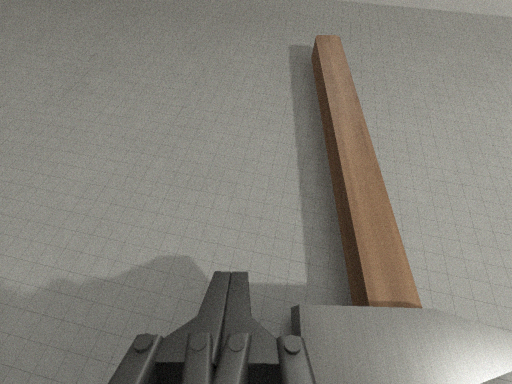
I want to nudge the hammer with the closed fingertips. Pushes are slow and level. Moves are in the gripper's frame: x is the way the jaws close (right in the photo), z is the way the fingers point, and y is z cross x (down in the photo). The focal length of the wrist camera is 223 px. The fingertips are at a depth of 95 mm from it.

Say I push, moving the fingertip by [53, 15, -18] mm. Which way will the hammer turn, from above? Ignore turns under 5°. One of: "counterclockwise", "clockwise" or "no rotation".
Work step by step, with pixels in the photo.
The push goes from [231, 292] to [370, 363].
In the photo, it goes mostly right.
The center of mass is at [379, 298]. Projected to the push's height, it's at [383, 297].
The push's line passes below the center of mass.
Pushing right, below the center of mass, turns it counterclockwise.
Answer: counterclockwise

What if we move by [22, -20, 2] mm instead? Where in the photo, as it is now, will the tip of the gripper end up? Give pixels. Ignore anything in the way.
[284, 250]
